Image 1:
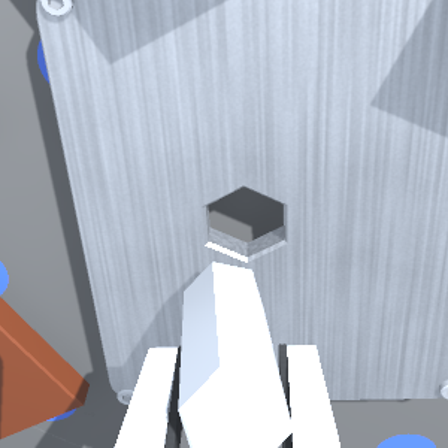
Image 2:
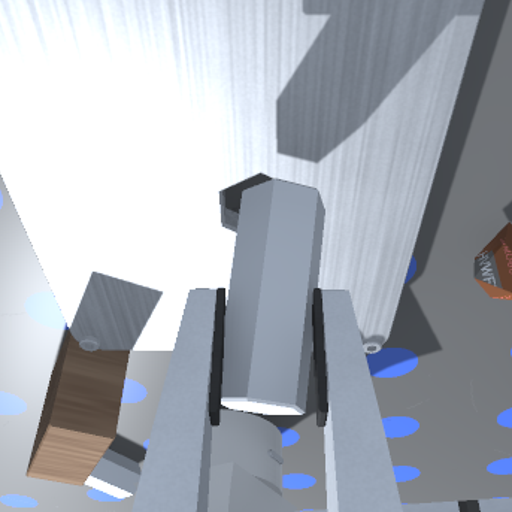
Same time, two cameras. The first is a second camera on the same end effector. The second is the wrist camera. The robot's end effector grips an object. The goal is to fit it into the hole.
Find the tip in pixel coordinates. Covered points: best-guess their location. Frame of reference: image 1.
(223, 298)

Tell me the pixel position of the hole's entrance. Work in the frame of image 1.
(245, 225)

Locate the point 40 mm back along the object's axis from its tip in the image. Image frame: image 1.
(233, 393)

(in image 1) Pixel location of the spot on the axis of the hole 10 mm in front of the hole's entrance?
(244, 252)

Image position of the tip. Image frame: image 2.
(284, 198)

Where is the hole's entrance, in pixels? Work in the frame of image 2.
(261, 209)

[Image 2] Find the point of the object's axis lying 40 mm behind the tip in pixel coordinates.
(264, 368)

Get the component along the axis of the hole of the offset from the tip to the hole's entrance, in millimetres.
10.8 mm

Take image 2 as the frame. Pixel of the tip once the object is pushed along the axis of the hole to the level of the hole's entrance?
(284, 167)

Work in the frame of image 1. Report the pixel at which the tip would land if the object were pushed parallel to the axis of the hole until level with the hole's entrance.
(225, 267)

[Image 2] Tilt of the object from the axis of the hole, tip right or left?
Right

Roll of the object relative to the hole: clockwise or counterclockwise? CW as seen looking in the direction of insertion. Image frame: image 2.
Counterclockwise

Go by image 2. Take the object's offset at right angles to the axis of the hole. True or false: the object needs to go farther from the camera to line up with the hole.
True

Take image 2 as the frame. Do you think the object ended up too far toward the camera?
Yes

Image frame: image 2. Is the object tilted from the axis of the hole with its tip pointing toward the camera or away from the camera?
Toward

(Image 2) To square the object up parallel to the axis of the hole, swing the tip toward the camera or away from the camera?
Away

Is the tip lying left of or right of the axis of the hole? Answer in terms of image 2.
Right

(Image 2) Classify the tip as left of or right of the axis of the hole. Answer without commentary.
Right
